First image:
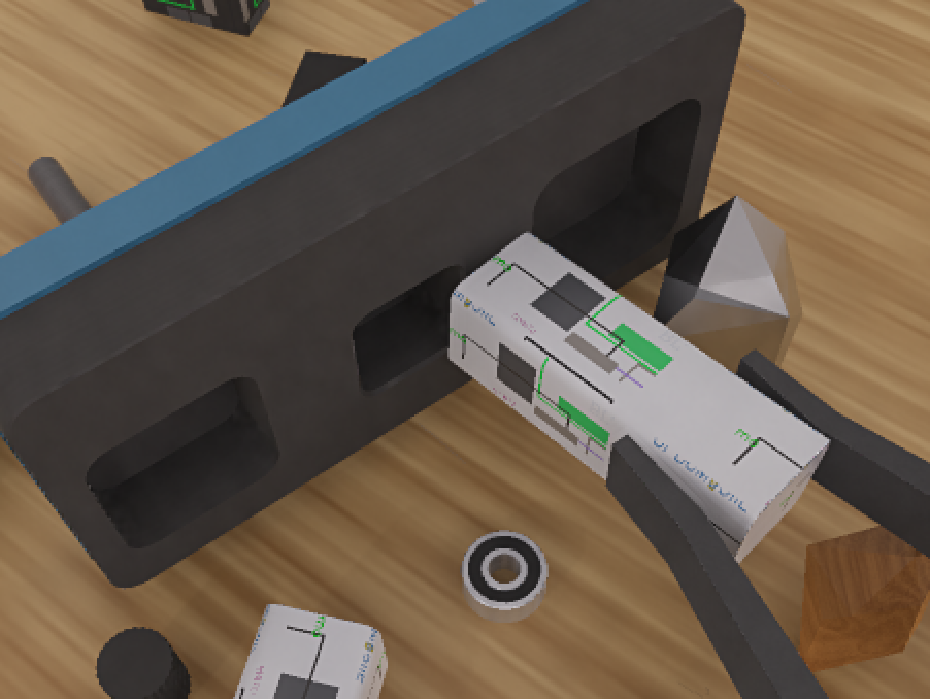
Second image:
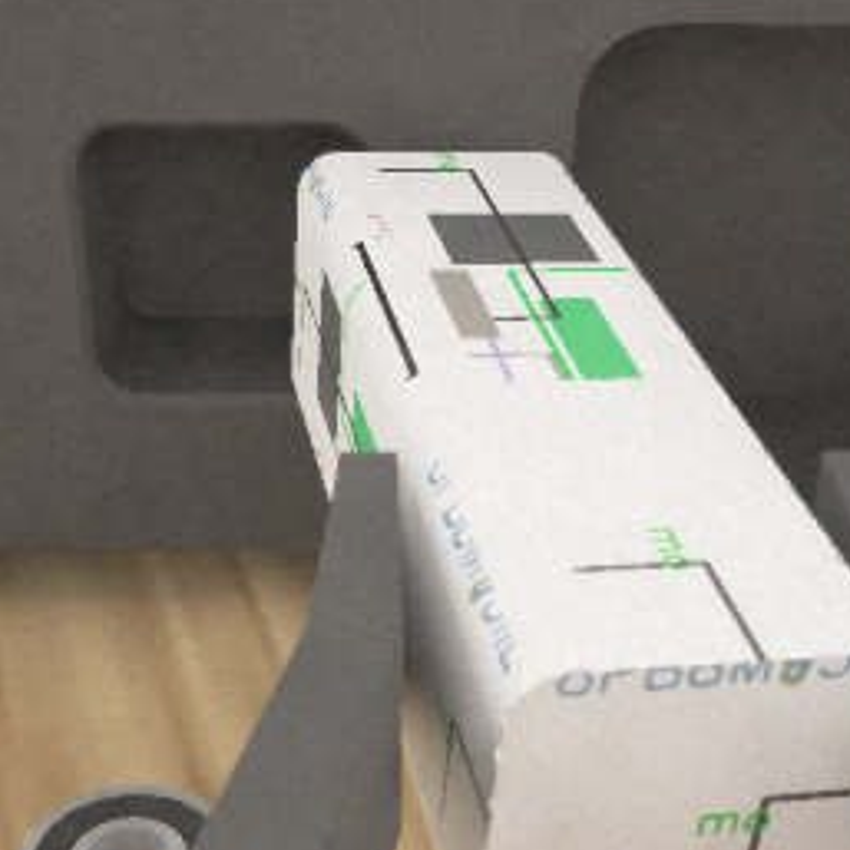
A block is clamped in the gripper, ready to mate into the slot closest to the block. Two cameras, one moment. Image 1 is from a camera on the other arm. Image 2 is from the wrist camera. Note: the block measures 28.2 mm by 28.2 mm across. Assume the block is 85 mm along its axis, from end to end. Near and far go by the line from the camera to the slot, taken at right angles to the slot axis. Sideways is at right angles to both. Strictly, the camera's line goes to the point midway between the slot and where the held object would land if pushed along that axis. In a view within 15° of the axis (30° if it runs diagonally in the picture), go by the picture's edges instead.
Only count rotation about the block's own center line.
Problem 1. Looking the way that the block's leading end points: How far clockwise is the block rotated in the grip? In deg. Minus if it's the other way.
3
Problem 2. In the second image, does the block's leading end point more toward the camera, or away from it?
away
